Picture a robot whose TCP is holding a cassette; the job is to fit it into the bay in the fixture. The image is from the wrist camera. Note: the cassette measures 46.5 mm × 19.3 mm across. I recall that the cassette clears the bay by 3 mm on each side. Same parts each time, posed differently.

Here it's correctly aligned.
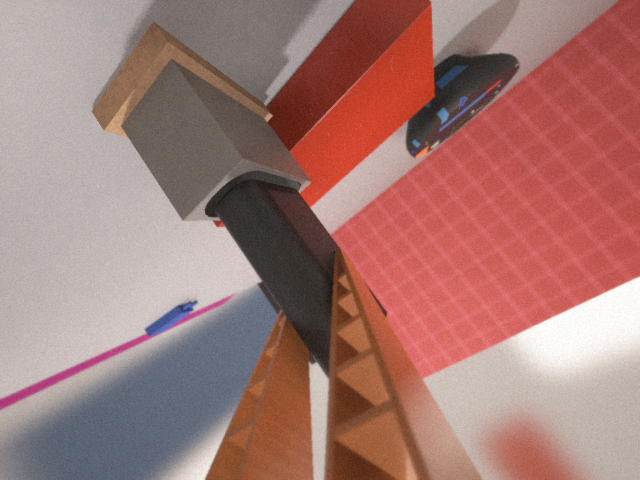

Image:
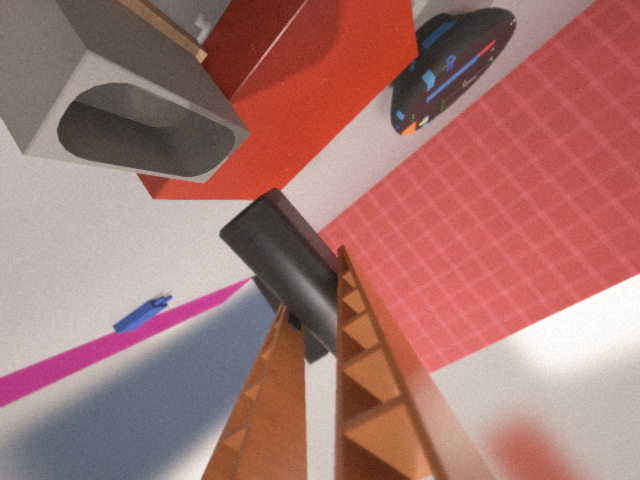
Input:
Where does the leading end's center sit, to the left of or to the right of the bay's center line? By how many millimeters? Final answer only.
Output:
Right, 10.3 mm
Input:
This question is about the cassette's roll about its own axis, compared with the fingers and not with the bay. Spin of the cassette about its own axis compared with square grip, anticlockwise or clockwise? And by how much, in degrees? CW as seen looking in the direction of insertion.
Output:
Clockwise, 10.2 degrees
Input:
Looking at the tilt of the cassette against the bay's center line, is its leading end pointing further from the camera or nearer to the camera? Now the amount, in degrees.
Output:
Nearer, 19.2 degrees
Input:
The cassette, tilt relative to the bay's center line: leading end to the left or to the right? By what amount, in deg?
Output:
Left, 8.0 degrees
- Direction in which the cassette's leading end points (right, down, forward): [-0.64, -0.74, -0.22]

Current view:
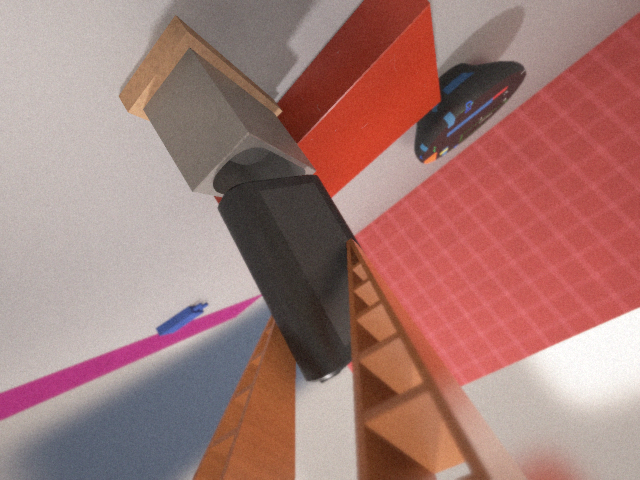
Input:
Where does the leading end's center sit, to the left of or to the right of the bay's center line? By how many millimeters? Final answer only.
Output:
Left, 0.5 mm
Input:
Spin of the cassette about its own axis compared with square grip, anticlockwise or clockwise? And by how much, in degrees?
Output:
Anticlockwise, 26.2 degrees
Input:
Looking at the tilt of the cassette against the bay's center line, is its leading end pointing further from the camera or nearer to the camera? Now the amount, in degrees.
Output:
Nearer, 2.0 degrees
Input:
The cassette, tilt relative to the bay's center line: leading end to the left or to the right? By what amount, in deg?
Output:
Right, 4.5 degrees
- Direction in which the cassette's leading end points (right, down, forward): [-0.49, -0.85, 0.18]

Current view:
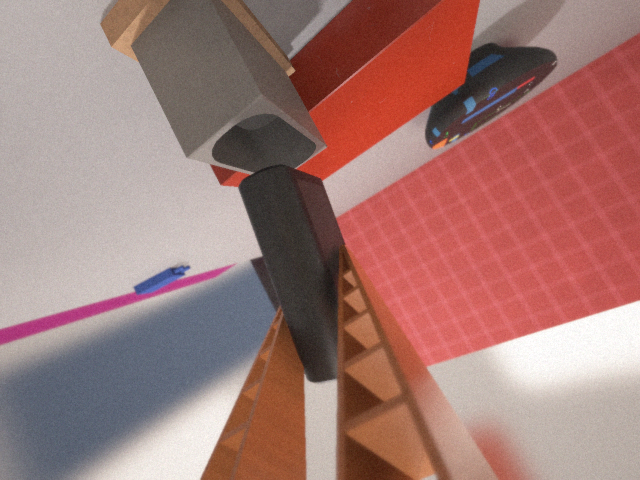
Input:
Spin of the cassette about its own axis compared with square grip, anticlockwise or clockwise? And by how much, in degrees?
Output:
Anticlockwise, 0.2 degrees
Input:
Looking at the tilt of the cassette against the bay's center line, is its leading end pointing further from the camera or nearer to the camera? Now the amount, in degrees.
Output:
Nearer, 4.0 degrees
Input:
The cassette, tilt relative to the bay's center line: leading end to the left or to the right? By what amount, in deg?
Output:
Right, 8.0 degrees
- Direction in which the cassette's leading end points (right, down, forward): [-0.34, -0.94, 0.03]

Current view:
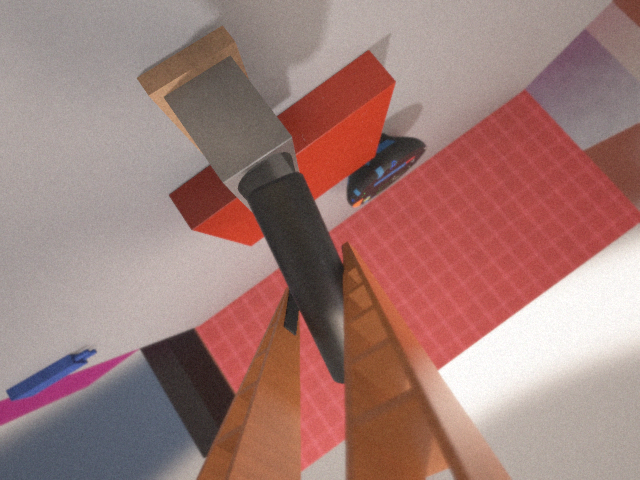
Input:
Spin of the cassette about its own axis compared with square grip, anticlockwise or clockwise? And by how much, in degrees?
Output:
Clockwise, 20.9 degrees
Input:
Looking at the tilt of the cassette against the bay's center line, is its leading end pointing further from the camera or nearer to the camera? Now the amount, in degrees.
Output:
Nearer, 16.4 degrees
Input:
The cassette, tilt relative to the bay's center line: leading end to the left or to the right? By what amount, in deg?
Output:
Right, 11.4 degrees
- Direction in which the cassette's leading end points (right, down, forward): [-0.41, -0.90, -0.14]

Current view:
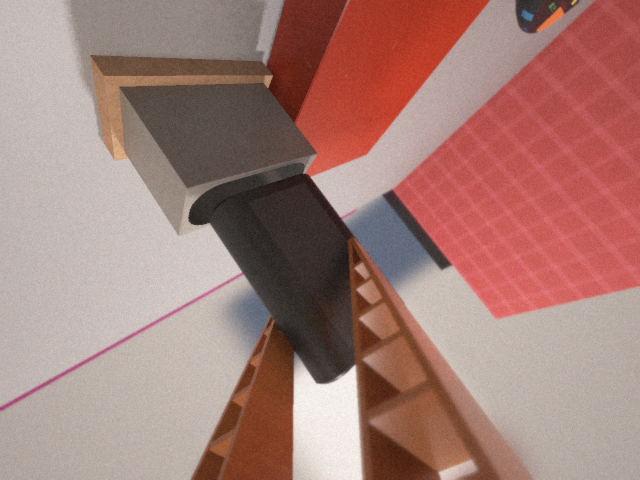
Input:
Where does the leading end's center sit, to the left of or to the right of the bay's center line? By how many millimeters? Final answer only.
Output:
Right, 2.3 mm
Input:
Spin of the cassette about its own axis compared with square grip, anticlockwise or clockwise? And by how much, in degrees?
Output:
Anticlockwise, 31.7 degrees
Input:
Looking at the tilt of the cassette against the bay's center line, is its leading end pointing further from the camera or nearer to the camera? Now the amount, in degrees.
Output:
Further, 0.1 degrees
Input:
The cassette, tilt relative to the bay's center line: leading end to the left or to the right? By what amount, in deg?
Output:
Right, 0.2 degrees
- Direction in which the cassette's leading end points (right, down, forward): [-0.58, -0.80, 0.14]

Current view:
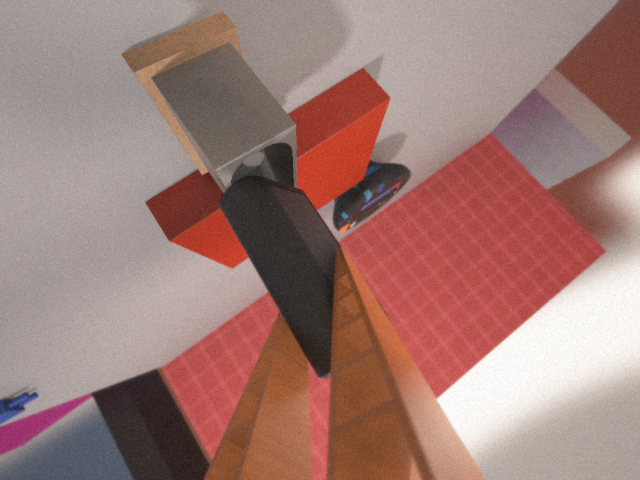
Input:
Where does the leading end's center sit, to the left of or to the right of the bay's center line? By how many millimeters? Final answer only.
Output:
Left, 2.6 mm
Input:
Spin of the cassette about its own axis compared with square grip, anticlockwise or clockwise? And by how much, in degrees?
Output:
Anticlockwise, 2.0 degrees
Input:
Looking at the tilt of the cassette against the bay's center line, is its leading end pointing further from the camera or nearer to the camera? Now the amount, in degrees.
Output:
Further, 2.3 degrees
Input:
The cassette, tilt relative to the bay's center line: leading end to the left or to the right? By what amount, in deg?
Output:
Right, 3.5 degrees
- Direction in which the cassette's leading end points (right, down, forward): [-0.53, -0.81, 0.23]

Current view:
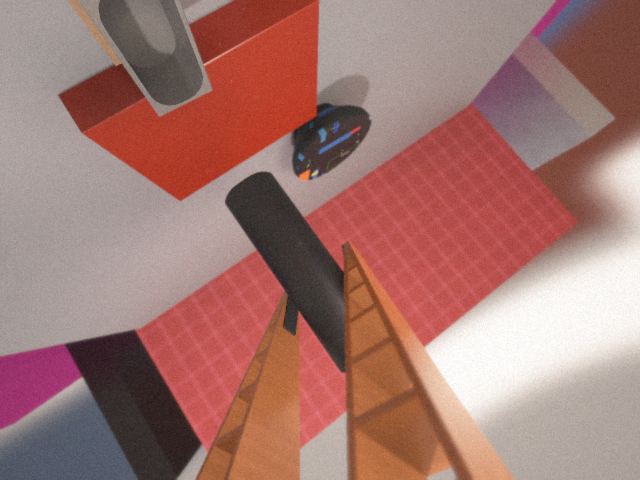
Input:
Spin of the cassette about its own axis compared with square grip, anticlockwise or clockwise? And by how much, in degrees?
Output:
Clockwise, 21.5 degrees
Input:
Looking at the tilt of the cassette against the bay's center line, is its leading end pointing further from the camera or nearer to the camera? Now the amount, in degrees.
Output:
0.0 degrees
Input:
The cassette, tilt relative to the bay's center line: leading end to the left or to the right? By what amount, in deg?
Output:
0.0 degrees
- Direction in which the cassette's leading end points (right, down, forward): [-0.58, -0.80, 0.14]
